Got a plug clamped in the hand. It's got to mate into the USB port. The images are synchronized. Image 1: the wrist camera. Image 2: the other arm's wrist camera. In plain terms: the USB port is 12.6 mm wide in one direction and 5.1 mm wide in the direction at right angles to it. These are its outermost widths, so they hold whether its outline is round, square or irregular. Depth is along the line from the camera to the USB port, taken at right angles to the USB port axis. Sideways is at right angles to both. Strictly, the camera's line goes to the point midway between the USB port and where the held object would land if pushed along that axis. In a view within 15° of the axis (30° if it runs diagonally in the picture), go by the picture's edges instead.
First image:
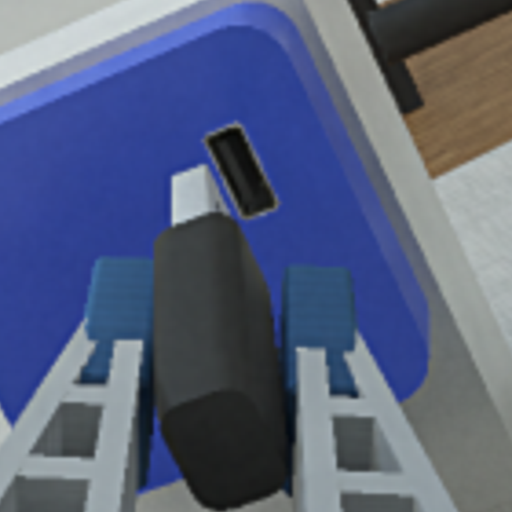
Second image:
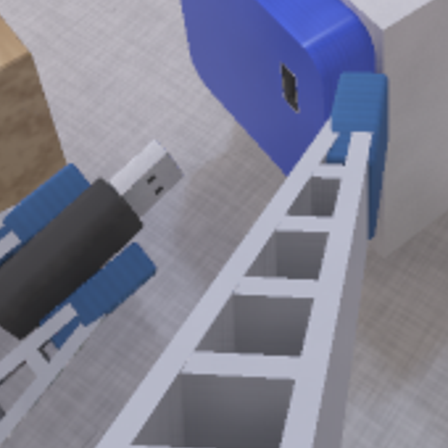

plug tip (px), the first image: (208, 211)
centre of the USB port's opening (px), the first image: (241, 171)
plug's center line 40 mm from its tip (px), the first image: (223, 440)
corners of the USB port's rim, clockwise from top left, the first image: (204, 138), (238, 124), (277, 205), (244, 218)
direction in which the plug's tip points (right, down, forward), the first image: [-0.02, -0.38, 0.92]
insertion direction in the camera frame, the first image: [0.17, -0.22, 0.96]
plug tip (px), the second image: (170, 157)
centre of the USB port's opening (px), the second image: (289, 87)
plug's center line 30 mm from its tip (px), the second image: (49, 270)
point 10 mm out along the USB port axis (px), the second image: (252, 111)
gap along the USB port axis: 31.3 mm
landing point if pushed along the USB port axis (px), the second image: (296, 79)
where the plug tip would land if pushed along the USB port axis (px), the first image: (243, 128)
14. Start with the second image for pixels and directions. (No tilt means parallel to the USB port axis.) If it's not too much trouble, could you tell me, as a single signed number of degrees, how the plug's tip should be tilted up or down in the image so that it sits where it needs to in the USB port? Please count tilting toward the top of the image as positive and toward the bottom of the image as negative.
-12.0°
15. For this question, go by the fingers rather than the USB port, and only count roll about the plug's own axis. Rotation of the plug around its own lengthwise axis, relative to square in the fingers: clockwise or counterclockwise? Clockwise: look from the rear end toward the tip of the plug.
counterclockwise
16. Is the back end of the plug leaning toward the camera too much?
No
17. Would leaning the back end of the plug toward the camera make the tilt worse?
No
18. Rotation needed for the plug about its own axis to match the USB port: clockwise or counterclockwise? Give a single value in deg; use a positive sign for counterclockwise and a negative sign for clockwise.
3.9
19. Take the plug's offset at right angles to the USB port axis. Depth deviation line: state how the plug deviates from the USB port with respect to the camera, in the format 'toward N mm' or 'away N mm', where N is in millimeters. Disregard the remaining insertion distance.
toward 6.2 mm
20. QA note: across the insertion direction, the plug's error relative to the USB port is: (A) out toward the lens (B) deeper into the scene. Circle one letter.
A
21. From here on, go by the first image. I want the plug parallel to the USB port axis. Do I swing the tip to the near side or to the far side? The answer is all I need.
far side
